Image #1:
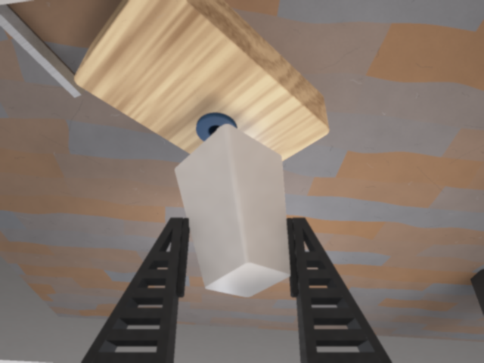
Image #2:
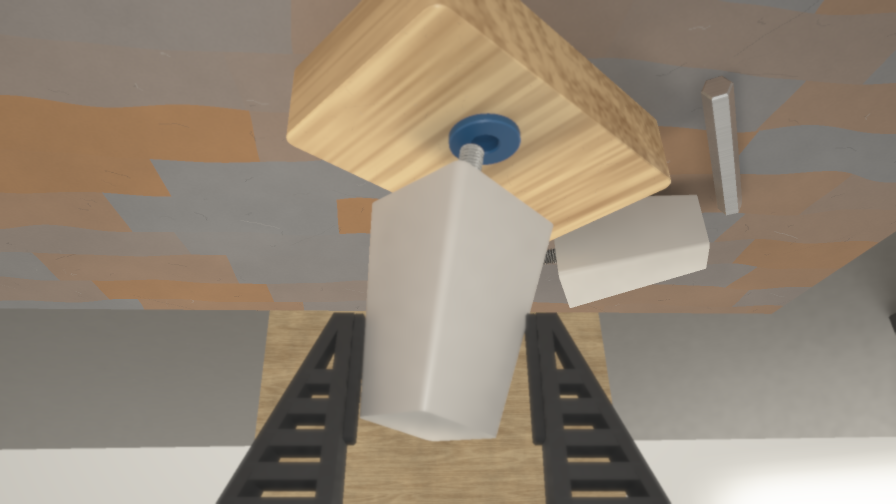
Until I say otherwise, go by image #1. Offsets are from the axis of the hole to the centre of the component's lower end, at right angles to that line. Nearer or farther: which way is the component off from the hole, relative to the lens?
Nearer
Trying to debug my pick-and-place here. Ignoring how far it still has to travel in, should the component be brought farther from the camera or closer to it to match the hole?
Farther
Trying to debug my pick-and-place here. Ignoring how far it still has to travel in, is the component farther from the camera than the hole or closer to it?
Closer
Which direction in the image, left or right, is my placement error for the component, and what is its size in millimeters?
Right, 3 mm
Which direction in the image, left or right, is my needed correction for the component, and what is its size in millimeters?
Left, 3 mm
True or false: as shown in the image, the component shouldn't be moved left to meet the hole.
False
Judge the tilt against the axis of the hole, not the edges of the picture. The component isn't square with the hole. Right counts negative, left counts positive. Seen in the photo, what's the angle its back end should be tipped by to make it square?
10.0°
